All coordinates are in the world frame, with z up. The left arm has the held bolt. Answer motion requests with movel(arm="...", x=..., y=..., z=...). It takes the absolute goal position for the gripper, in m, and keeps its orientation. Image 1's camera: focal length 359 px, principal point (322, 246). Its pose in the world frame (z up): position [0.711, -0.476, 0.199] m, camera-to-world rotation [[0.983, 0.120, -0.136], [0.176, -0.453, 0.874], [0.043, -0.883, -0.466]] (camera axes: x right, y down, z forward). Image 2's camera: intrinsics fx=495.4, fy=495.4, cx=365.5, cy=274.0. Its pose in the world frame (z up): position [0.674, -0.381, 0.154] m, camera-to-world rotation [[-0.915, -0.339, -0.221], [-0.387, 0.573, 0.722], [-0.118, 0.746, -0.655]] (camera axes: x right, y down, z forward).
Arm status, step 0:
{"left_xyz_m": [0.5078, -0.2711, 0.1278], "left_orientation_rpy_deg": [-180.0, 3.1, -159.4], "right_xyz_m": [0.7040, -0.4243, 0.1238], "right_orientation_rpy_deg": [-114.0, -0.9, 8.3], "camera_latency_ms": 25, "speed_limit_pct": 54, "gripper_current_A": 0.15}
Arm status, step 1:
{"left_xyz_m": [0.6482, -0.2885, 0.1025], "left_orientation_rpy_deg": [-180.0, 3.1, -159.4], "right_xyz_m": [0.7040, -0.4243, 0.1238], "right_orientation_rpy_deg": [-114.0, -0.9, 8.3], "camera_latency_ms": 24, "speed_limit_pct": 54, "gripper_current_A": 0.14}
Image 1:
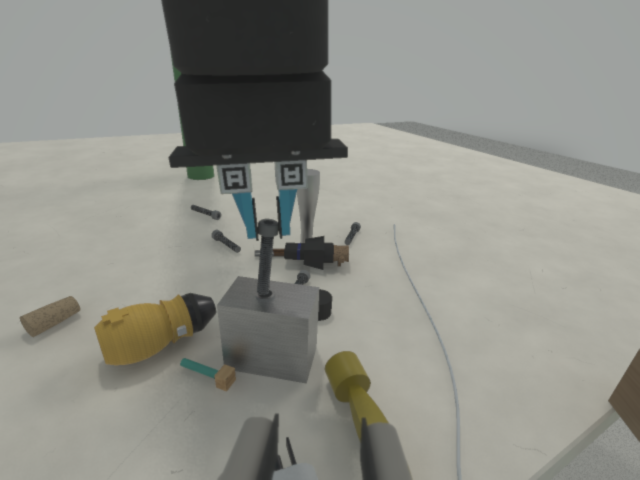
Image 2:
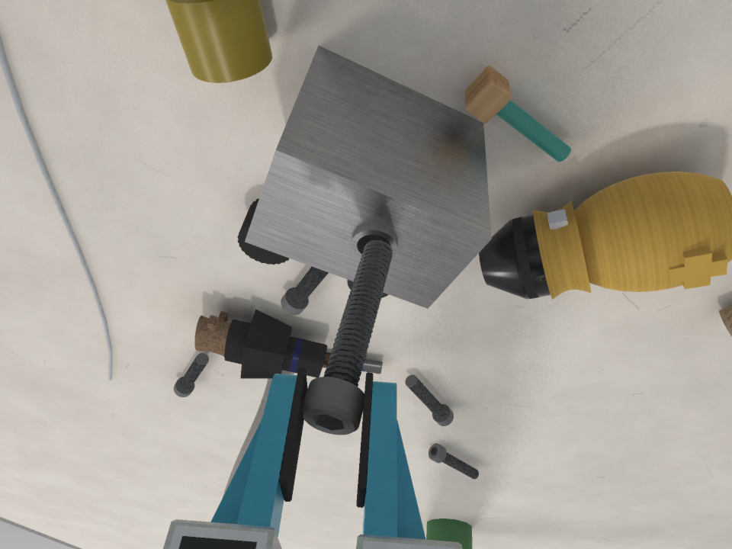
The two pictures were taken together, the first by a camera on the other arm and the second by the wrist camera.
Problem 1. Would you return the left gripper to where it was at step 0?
movel(arm="left", x=0.5078, y=-0.2711, z=0.1278)
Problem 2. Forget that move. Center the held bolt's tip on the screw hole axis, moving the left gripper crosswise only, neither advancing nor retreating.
movel(arm="left", x=0.6491, y=-0.2864, z=0.1025)
